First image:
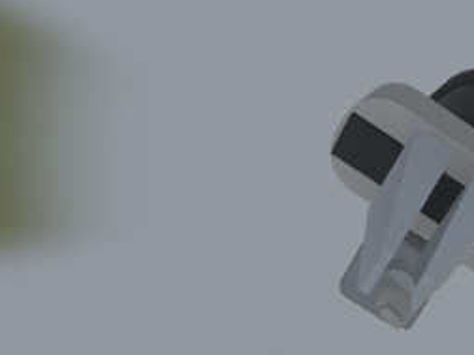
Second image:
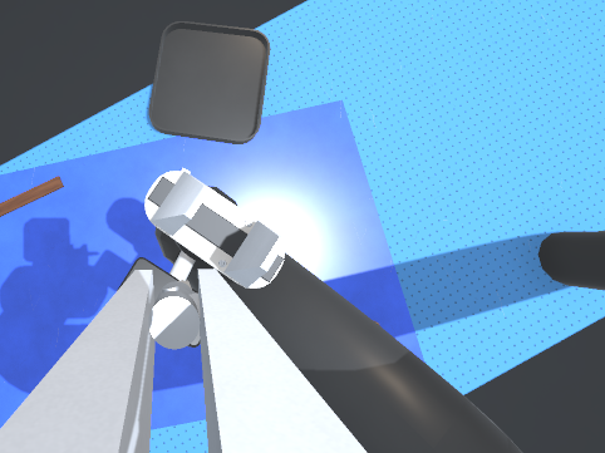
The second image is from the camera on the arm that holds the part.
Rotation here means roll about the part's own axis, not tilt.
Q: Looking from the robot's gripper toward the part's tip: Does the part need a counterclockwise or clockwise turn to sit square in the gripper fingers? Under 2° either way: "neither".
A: Clockwise
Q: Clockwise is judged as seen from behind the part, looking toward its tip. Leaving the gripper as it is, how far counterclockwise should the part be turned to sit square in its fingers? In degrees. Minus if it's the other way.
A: -10
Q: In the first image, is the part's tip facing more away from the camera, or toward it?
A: Toward
